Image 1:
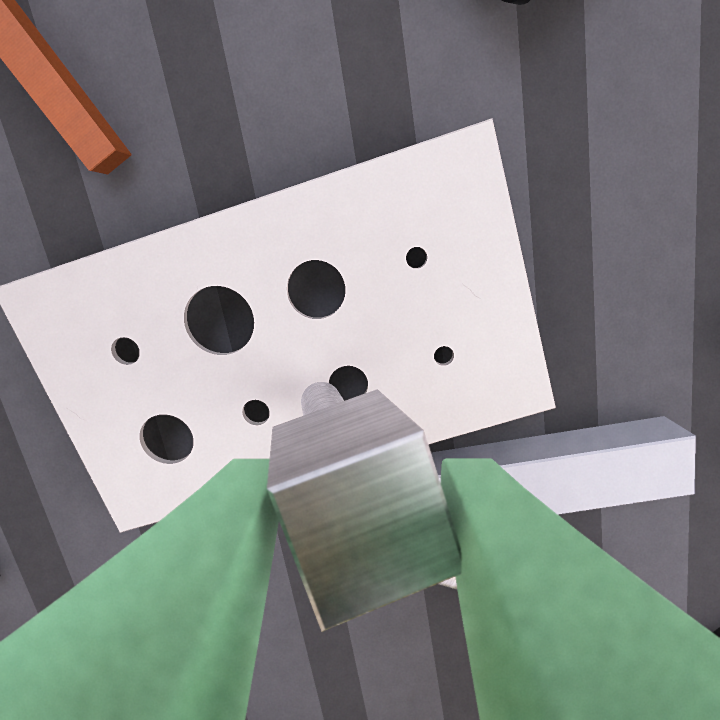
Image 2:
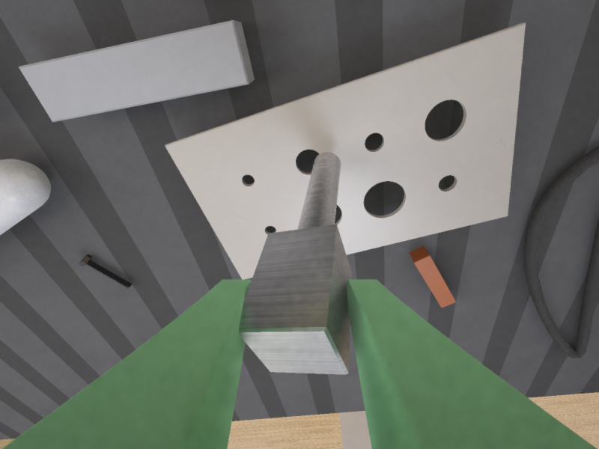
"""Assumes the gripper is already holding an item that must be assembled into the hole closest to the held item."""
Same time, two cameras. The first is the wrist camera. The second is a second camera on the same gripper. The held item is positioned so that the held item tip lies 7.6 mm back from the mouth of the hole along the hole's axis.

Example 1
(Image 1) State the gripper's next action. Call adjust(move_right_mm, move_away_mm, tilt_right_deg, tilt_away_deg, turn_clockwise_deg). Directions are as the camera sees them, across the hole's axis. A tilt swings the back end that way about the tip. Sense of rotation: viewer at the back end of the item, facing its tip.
adjust(6.4, -3.2, -8, 10, 0)
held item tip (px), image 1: [321, 401]
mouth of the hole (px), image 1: [348, 384]
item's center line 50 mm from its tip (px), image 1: [345, 464]
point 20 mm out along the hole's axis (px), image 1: [345, 411]
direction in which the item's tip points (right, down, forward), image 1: [-0.16, -0.12, 0.98]
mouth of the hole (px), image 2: [308, 162]
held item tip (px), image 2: [327, 164]
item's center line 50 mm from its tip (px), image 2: [309, 263]
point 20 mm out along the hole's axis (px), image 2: [310, 182]
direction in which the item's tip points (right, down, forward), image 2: [0.16, -0.65, 0.74]
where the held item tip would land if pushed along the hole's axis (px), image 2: [325, 157]
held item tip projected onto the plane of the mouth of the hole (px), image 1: [323, 391]
